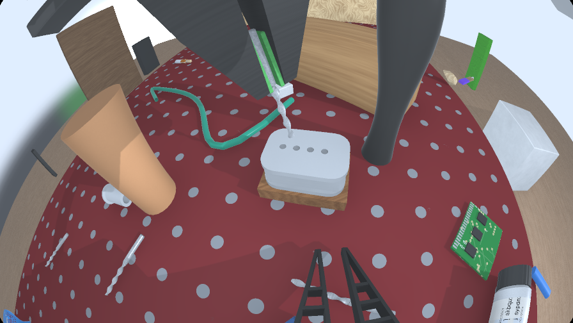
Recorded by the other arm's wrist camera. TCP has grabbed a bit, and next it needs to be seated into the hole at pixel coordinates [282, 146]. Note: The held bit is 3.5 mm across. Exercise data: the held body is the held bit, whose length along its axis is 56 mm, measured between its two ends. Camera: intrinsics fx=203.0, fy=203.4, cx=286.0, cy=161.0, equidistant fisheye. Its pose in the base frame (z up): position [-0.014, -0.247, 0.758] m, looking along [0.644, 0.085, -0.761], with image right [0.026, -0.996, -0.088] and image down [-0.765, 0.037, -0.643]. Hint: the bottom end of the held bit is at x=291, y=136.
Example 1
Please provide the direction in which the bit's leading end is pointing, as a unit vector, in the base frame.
[0.02, -0.19, -0.98]
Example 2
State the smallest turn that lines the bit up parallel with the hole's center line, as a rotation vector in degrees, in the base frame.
[11, 1, 0]
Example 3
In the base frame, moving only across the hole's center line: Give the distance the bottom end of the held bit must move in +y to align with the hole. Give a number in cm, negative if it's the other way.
+0.57
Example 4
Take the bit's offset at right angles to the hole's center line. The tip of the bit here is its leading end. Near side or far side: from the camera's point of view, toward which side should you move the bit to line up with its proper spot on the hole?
Far side
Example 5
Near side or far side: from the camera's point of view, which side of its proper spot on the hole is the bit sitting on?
Near side
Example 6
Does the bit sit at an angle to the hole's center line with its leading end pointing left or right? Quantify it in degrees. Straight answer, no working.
right, 11.1°
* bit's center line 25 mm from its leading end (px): x=276, y=96
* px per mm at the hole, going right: 1.8
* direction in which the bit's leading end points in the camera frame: [0.28, 0.61, 0.74]
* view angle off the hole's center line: 44.8°
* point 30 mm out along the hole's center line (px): x=276, y=101
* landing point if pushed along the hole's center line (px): x=293, y=150
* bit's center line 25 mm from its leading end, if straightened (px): x=287, y=94
